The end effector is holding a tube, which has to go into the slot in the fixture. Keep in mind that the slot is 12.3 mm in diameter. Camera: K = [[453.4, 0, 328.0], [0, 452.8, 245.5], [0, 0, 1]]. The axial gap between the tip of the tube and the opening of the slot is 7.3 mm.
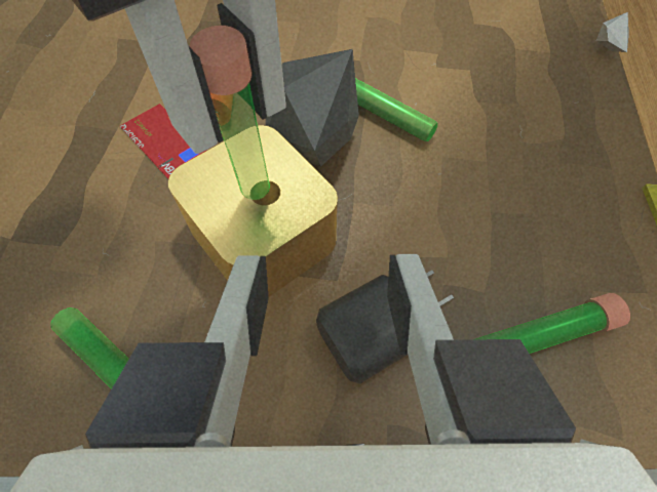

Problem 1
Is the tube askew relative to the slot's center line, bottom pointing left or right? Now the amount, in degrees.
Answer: Right, 1°
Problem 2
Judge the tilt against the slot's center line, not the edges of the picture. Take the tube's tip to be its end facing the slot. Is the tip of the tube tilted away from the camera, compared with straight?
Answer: Yes
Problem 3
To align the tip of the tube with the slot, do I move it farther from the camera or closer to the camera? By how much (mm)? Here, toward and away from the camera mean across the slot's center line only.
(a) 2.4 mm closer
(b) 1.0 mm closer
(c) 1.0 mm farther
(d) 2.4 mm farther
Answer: d
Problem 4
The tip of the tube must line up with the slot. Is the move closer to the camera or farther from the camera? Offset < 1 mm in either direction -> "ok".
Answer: Farther
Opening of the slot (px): (265, 192)
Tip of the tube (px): (255, 187)
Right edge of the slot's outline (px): (280, 189)
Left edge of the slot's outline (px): (250, 195)
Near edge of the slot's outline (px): (268, 205)
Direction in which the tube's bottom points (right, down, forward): [-0.01, 0.40, 0.91]
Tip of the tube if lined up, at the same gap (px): (263, 181)
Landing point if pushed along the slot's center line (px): (257, 199)
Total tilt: 6°
